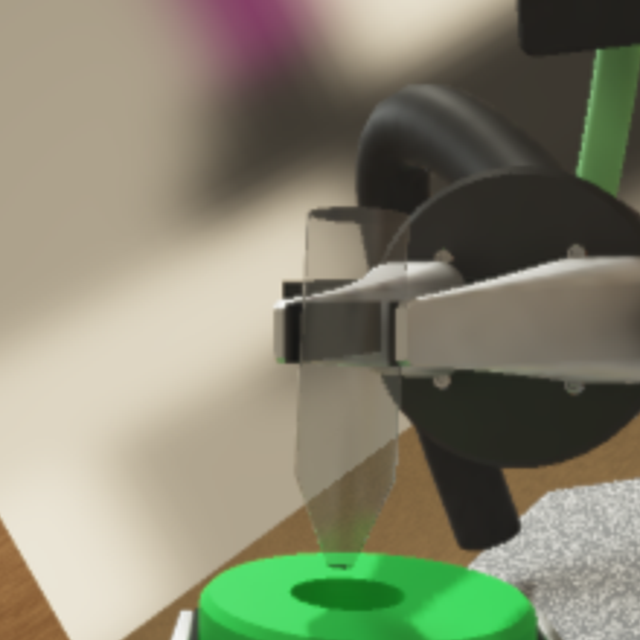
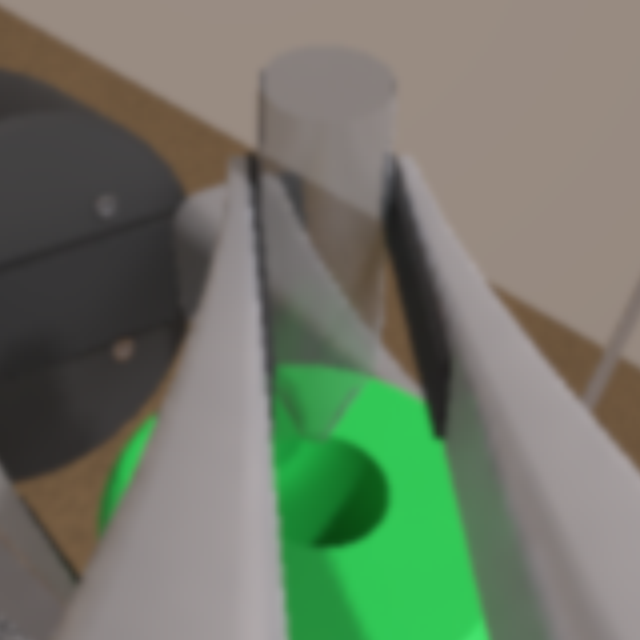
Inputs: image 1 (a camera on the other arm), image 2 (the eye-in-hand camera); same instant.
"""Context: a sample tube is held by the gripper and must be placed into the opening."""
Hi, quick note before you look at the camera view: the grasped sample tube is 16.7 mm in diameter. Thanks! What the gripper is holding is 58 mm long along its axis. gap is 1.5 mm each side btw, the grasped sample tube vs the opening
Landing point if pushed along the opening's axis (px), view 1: (339, 600)
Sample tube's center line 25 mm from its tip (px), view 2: (319, 290)
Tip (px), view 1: (339, 566)
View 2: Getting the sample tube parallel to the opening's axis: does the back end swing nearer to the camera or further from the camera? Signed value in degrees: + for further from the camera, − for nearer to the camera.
2.8
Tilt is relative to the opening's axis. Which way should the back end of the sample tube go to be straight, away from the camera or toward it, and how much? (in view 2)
Away from the camera, 2.8 degrees.
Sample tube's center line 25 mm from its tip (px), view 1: (347, 414)
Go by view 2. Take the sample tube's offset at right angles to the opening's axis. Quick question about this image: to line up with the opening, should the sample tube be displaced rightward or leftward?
It should be displaced rightward.
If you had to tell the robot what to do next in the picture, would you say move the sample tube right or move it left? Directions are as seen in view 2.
I'd say move it right.
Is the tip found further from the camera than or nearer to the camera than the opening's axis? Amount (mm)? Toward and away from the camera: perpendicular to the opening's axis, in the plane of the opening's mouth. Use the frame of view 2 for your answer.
4.6 mm further
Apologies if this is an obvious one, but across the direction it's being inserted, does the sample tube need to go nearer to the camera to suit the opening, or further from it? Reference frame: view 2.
nearer
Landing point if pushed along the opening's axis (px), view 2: (312, 461)
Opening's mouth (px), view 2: (319, 488)
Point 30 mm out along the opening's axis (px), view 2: (327, 312)
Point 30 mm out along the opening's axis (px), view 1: (351, 416)
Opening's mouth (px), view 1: (347, 593)
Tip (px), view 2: (313, 430)
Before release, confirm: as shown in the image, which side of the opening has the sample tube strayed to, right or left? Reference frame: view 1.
Left
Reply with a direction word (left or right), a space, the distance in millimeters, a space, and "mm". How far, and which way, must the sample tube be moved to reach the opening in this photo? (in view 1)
right 1.4 mm
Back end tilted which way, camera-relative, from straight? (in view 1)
Away from the camera.
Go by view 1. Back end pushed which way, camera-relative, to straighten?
Toward the camera.
